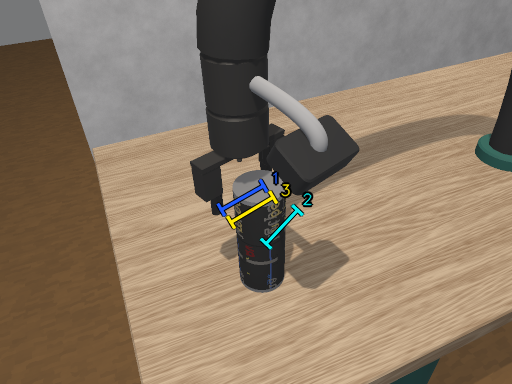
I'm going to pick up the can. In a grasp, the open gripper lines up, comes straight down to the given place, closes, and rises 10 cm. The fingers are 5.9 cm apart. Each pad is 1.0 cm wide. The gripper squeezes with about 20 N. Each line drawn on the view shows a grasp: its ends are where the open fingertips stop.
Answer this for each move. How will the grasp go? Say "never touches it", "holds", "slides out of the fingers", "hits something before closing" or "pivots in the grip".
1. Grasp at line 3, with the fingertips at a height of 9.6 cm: holds
